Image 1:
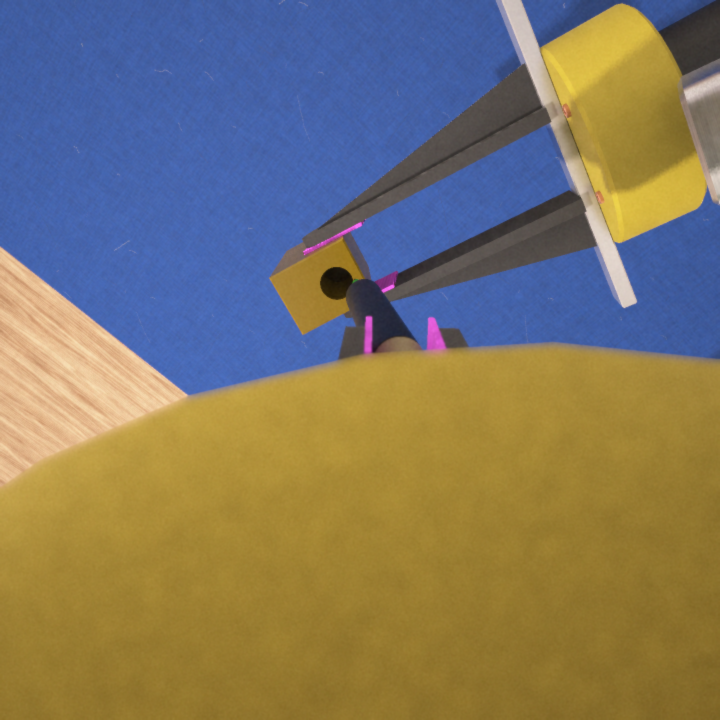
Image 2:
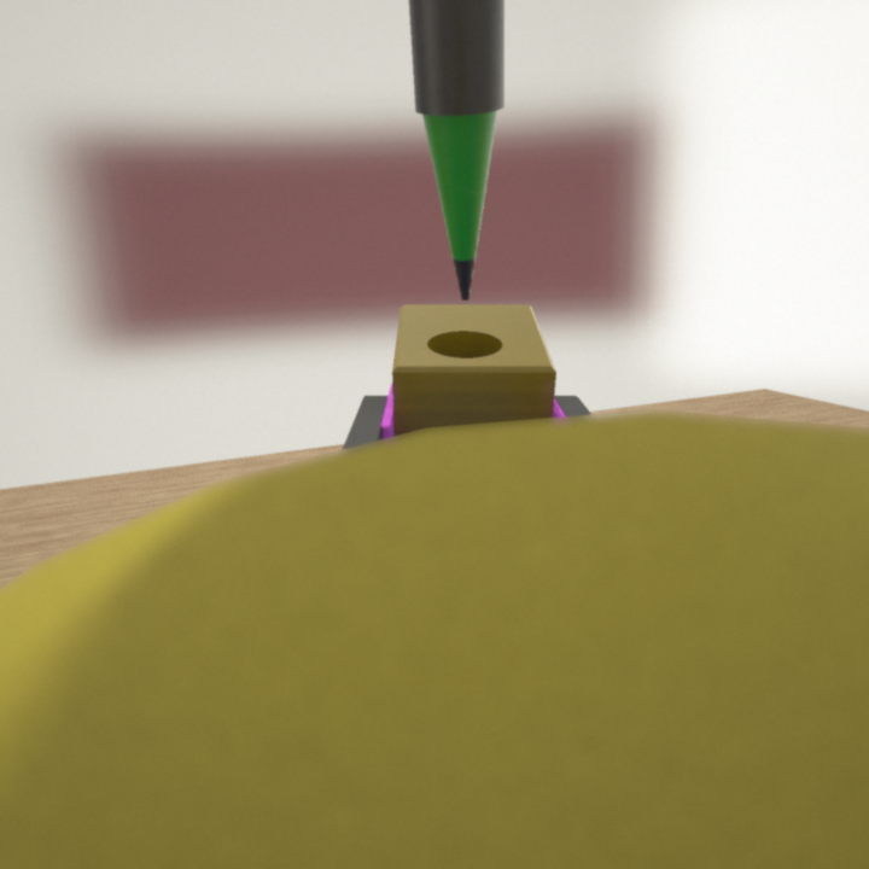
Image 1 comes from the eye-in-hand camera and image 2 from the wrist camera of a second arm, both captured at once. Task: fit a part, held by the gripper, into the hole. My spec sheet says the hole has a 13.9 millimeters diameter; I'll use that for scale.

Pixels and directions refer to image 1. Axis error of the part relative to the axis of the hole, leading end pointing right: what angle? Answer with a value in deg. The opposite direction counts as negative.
-5

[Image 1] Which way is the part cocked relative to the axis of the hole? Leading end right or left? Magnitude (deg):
5 deg left

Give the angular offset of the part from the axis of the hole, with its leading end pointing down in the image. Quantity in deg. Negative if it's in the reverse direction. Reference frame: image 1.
-1

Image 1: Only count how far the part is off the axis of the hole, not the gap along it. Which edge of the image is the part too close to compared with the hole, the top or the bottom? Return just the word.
top

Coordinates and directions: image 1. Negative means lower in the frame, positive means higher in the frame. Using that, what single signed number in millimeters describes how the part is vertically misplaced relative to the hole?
+3.4 mm

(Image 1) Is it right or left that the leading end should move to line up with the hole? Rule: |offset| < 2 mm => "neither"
Left

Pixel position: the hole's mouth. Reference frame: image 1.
(336, 283)

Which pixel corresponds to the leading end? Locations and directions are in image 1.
(355, 280)

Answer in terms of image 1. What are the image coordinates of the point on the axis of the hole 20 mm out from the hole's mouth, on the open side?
(336, 293)

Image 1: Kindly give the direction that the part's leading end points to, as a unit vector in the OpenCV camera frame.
[-0.12, -0.33, 0.94]

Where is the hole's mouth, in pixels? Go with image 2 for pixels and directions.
(464, 343)

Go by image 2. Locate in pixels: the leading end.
(465, 299)

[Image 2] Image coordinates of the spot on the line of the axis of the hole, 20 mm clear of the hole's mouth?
(467, 233)

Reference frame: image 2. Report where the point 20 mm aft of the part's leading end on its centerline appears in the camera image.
(461, 174)

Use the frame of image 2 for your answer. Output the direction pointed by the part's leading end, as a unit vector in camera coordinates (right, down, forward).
[0.05, 0.84, 0.54]

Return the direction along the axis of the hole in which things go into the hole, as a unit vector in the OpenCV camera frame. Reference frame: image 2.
[0.00, 0.88, 0.48]

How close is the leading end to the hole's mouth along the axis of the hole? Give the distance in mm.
11.0 mm

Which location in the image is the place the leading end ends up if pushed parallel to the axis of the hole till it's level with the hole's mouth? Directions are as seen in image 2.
(464, 361)

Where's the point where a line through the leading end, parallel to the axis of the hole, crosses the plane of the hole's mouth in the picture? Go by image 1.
(354, 275)

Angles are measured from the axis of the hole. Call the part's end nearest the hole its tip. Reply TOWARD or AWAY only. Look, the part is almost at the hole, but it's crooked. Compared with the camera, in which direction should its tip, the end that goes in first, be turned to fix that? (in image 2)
TOWARD

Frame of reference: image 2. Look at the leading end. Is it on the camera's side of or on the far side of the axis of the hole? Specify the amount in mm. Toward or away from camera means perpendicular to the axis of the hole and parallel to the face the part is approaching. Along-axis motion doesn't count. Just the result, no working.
8.2 mm to the camera's side

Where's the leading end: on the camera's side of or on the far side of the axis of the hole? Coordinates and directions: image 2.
Camera's side
